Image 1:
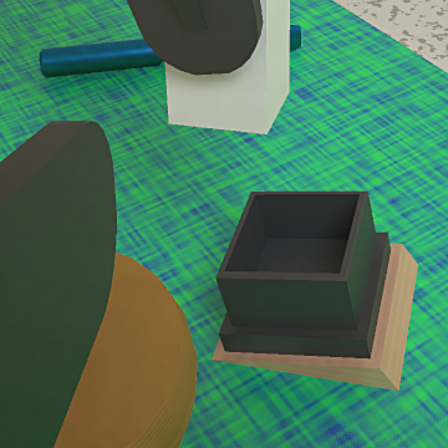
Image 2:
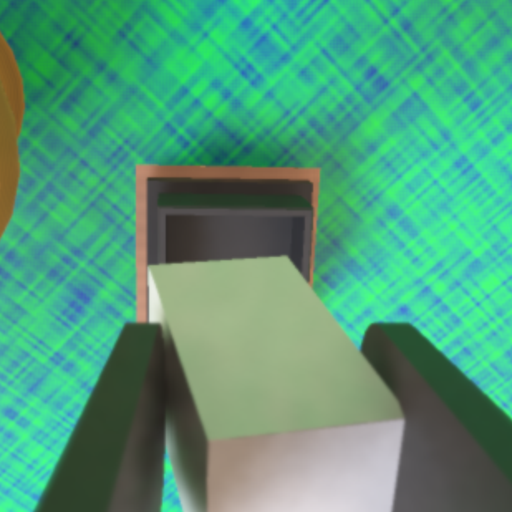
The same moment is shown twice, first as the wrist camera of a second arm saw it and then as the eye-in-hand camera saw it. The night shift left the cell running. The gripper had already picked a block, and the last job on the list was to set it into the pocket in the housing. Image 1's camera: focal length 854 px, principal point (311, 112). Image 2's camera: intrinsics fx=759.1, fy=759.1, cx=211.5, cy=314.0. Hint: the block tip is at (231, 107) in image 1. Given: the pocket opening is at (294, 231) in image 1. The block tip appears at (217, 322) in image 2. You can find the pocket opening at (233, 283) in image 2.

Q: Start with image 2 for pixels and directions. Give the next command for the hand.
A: Tilt the block's back end 9° left and 10° up in the image, pivoting on its tip. Shift the block 5 mm right and 4 mm down in the image. Then push it straight in.
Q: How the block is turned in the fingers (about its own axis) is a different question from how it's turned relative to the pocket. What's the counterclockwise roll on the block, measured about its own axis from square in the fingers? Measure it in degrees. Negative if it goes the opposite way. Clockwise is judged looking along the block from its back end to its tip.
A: -1
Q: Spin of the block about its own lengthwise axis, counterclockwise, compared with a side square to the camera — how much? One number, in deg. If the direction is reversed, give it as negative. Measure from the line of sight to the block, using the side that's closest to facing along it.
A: -23
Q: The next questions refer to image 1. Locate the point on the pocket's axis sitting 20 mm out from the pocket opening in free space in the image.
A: (272, 145)
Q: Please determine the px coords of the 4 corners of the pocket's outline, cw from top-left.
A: (255, 194), (359, 194), (339, 273), (224, 271)
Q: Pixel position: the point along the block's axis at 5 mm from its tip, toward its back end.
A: (230, 80)
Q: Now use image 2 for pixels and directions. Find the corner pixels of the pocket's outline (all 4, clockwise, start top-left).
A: (166, 214), (305, 216), (297, 347), (165, 346)
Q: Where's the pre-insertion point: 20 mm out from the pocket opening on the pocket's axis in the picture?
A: (245, 322)
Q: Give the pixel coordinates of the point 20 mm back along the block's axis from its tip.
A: (262, 420)
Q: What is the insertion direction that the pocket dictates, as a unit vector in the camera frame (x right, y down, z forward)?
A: [-0.05, -0.30, 0.95]
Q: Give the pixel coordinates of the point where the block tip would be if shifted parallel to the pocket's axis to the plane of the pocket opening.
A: (205, 260)
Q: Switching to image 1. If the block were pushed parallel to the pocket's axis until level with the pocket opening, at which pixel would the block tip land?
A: (270, 247)
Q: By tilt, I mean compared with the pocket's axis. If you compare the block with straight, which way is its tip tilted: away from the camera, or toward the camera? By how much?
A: Toward the camera, 5 degrees
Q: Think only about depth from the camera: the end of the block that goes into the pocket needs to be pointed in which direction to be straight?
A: Away from the camera
